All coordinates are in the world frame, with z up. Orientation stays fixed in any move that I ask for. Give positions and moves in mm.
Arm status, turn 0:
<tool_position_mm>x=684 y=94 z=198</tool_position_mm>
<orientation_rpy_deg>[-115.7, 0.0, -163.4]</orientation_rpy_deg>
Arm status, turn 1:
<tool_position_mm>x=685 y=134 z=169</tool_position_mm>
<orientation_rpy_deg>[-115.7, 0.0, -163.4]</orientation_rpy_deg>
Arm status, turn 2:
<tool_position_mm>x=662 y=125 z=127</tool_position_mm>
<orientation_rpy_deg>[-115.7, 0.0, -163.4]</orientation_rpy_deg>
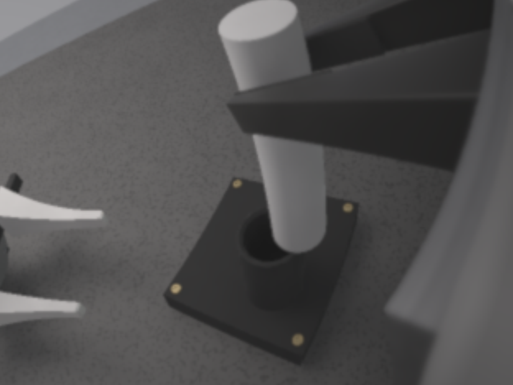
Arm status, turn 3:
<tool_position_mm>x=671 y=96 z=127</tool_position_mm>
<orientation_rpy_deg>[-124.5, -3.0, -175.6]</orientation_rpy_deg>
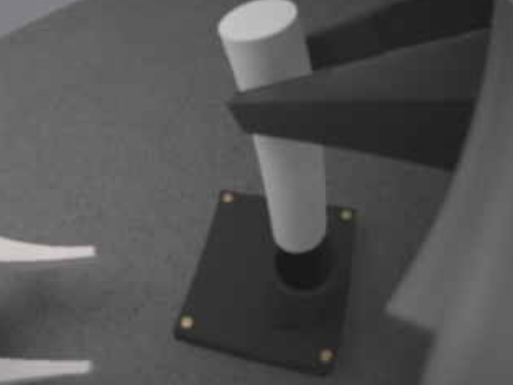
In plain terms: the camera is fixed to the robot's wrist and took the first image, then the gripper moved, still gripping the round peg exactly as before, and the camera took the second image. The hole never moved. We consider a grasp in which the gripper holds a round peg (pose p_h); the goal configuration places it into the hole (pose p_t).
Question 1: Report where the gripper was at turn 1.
x=685 y=134 z=169

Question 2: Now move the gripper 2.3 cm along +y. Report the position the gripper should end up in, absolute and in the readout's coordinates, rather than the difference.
x=671 y=119 z=127
